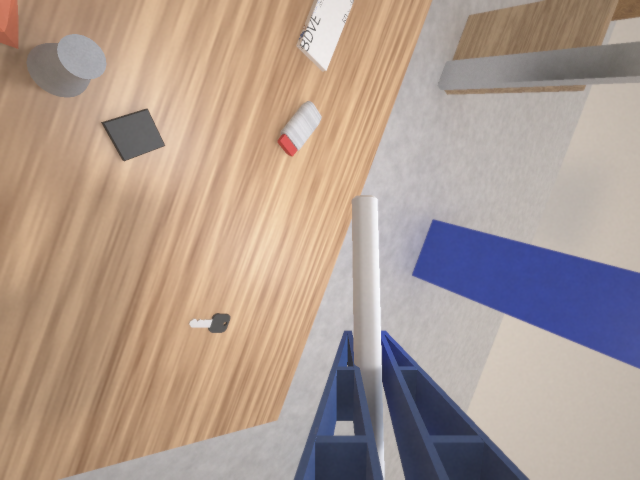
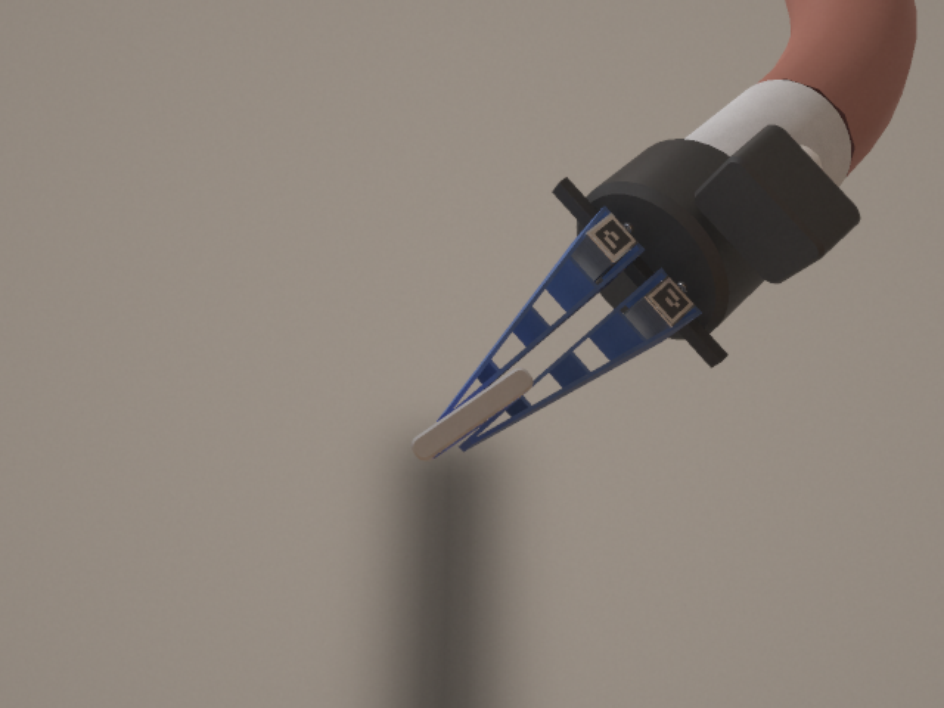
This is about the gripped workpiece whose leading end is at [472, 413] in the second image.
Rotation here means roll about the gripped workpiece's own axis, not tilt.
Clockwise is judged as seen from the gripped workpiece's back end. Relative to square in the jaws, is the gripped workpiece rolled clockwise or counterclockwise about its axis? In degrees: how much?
7° counterclockwise
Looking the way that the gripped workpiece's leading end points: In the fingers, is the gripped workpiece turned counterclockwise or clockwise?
counterclockwise
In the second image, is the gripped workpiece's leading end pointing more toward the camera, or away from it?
toward
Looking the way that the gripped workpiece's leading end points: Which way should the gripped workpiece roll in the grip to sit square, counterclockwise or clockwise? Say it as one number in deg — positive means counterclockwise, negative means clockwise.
-7
